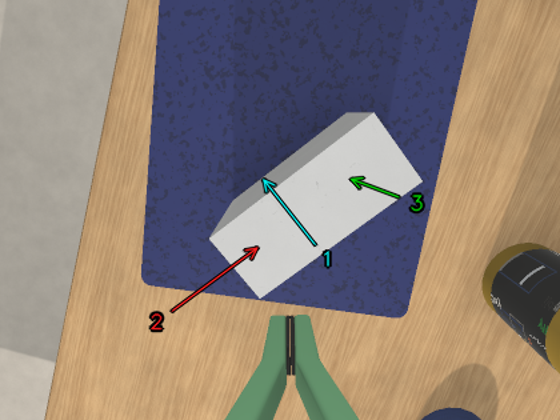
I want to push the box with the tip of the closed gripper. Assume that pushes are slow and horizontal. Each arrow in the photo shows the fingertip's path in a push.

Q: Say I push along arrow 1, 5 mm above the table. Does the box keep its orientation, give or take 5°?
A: No

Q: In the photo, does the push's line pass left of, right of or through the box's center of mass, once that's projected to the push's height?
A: Left of it

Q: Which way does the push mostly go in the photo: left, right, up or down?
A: up

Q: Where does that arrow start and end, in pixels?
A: From [315, 244] to [264, 180]
